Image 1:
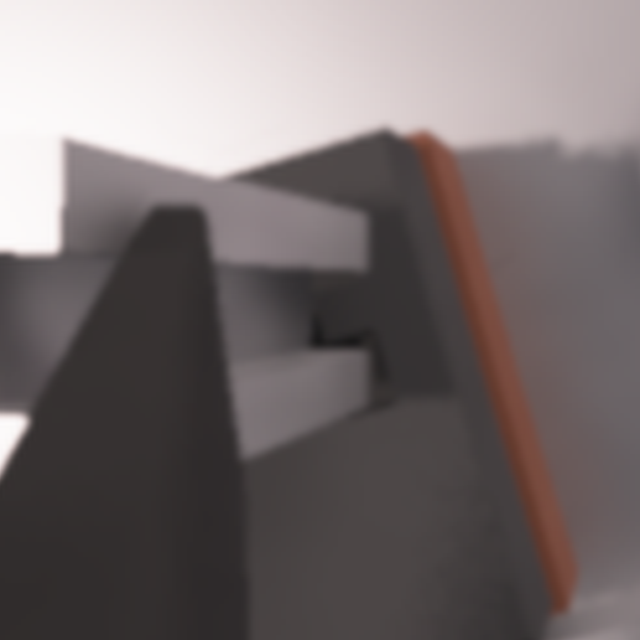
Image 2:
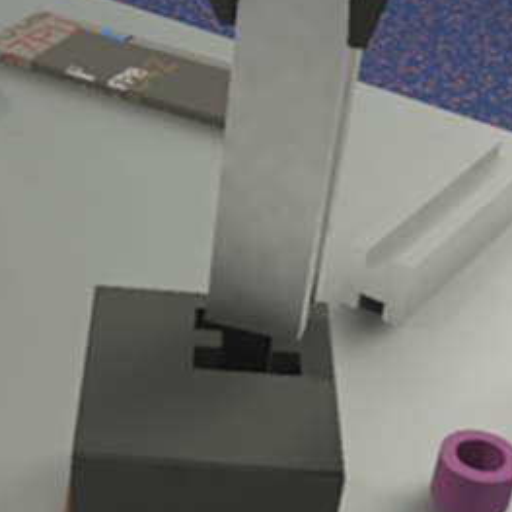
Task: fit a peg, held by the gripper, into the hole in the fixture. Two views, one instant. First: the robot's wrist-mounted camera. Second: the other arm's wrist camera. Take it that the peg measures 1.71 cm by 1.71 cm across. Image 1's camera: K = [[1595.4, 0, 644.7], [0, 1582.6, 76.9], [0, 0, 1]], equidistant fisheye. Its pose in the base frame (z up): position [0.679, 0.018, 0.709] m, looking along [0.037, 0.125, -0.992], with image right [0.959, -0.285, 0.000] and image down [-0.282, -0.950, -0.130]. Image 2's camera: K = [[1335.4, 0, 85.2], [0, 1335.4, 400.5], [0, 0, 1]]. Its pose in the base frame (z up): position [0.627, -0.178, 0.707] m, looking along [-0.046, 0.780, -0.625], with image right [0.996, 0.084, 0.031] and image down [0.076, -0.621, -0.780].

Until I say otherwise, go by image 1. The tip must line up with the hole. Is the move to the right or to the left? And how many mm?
2 mm left
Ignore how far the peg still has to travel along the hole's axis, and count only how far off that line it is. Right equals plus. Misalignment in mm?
2 mm
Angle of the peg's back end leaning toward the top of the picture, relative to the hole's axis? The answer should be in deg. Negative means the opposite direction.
0
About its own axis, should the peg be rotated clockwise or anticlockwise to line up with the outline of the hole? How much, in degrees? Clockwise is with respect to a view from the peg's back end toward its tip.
17 degrees anticlockwise
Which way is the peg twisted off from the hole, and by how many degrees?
Clockwise, 17°
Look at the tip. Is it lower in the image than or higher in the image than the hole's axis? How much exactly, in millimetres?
2 mm higher
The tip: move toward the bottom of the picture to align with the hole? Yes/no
yes
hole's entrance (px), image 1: (269, 331)
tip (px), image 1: (271, 308)
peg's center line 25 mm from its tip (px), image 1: (193, 313)
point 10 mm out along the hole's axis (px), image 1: (242, 334)
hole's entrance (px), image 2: (246, 341)
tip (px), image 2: (263, 306)
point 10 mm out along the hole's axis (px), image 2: (252, 295)
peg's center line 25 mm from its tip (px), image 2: (280, 184)
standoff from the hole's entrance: 7 mm
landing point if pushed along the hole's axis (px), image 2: (259, 336)
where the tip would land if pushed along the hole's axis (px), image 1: (288, 307)
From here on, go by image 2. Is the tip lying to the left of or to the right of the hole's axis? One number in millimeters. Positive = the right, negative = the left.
2
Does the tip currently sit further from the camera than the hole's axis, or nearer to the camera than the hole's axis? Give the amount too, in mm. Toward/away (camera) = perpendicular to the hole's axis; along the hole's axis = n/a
2 mm further
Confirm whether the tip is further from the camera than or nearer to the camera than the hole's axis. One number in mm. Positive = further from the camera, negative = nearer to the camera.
2
